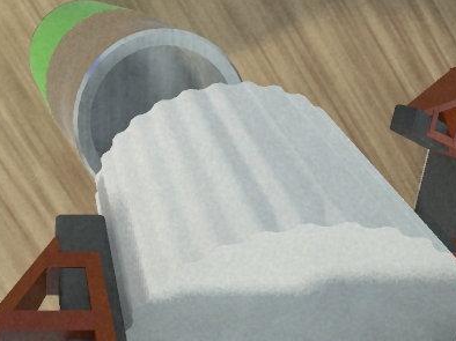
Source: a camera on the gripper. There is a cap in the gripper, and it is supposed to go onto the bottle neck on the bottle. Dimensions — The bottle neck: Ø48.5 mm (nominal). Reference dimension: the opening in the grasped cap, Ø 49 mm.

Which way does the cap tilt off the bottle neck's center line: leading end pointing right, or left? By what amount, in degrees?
right, 4°
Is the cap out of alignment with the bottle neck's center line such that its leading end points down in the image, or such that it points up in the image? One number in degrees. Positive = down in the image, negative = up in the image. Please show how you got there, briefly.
Leading end at (216, 182)
30 mm back along its center line: (285, 327)
If it were straight, that would be at (310, 265)
The difference has a component of 71.5 px down in the image
At about 6.12 px/mm, that's 71.5 / 6.12 = 11.7 mm
Its rear end leans asin(11.7 / 30) = 23° that way, so its leading end points up in the image
=> -23
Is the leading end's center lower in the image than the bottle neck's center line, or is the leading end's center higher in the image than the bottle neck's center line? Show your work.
Leading end at (216, 182), bottle neck at (163, 119)
Gap along the axis ≈ 21.8 mm
Pushed straight on, it lands at (176, 146)
Its miss has a component of 27.4 px down in the image
Scale that way ≈ 3.71 px/mm
Offset = 27.4 / 3.71 = 7.4 mm
=> lower
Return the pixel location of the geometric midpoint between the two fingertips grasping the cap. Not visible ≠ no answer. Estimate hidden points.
(239, 225)
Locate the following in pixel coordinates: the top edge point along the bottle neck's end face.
(164, 32)
